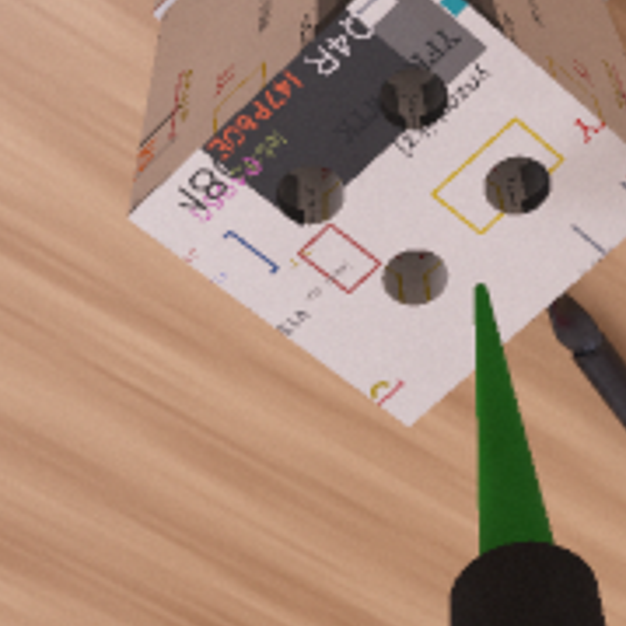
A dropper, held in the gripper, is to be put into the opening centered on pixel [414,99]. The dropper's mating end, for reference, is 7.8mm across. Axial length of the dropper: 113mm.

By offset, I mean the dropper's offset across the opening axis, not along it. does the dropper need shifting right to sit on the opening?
no
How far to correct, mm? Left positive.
4 mm
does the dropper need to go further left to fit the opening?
yes
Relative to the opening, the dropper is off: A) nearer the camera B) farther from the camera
B
